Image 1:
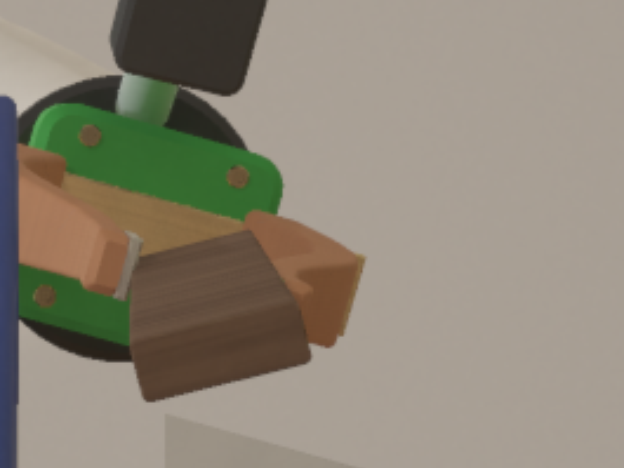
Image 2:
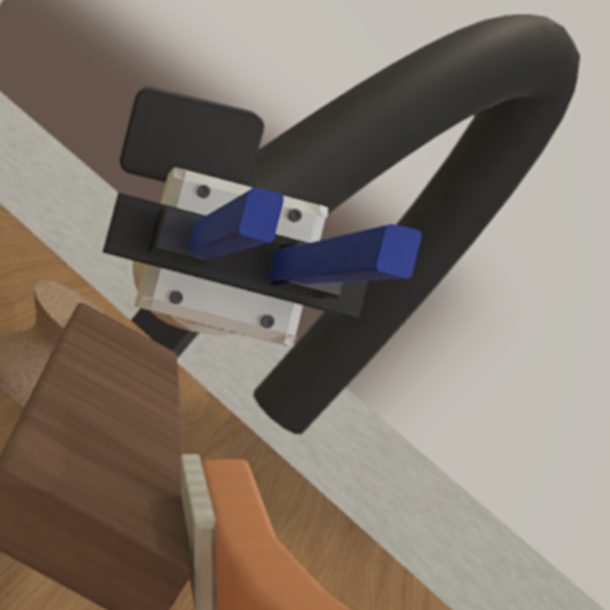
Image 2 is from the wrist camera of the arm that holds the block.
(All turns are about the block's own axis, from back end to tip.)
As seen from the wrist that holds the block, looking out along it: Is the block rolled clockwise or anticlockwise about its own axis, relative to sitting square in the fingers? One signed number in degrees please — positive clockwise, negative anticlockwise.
30
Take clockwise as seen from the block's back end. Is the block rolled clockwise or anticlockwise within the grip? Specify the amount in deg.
Clockwise, 30 deg
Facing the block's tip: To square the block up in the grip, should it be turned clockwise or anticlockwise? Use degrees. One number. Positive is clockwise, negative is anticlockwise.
30
